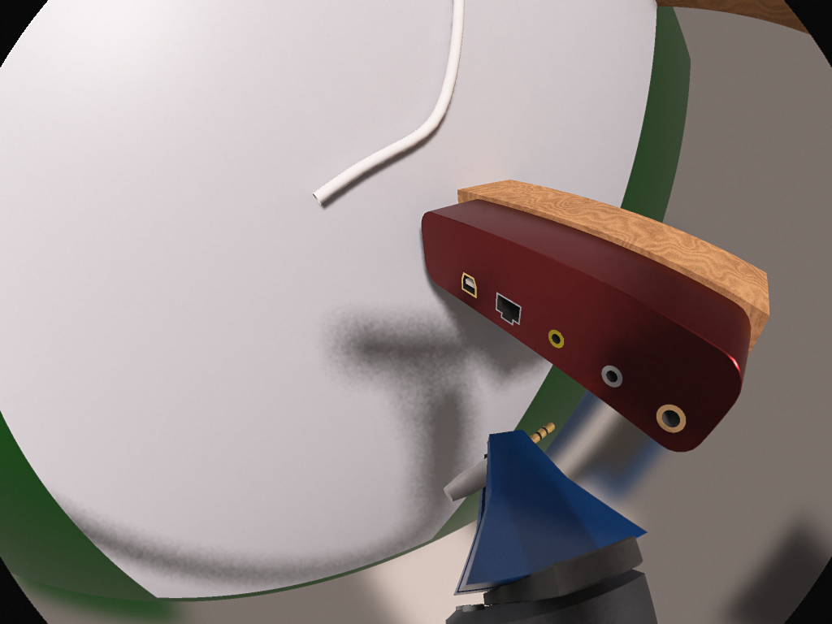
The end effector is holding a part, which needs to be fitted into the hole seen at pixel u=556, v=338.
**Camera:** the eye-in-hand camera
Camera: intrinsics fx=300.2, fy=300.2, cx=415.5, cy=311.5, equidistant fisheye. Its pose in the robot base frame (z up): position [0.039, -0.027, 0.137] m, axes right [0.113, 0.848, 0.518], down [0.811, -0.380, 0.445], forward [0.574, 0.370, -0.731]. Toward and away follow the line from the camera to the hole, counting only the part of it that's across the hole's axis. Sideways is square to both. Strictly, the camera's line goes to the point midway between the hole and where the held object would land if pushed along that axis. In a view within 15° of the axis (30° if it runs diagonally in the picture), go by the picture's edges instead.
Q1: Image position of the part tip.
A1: (552, 425)

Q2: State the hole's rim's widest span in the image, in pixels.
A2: 11 px

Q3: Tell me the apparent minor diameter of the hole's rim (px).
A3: 8 px

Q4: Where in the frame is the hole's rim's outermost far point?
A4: (553, 341)

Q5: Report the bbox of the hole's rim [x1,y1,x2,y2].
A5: [551, 333, 560, 344]

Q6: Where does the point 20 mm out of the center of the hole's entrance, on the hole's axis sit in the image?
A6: (518, 366)

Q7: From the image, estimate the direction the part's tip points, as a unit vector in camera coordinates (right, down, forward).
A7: [0.87, -0.32, 0.37]

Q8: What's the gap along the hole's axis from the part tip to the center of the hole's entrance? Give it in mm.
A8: 8.9 mm

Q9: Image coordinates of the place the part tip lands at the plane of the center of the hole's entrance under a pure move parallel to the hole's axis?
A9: (566, 412)

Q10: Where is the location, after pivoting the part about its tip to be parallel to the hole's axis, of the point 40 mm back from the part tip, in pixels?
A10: (471, 488)

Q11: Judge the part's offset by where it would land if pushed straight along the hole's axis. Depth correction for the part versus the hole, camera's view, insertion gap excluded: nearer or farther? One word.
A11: nearer

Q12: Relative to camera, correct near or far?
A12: Near

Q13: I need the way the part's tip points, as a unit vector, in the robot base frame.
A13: [0.05, 1.00, 0.04]

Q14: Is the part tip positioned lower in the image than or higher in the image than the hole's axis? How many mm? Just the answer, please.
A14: Lower, 24.2 mm

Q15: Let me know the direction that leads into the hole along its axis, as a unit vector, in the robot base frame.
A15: [0.00, 1.00, 0.00]

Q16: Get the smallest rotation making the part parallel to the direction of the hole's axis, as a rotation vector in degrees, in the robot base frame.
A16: [-2, 0, 3]

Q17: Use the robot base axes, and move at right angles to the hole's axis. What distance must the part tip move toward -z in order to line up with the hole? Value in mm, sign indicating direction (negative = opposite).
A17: +13.7

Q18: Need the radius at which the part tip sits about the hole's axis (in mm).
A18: 33.1 mm

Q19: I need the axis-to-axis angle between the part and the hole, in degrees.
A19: 4°
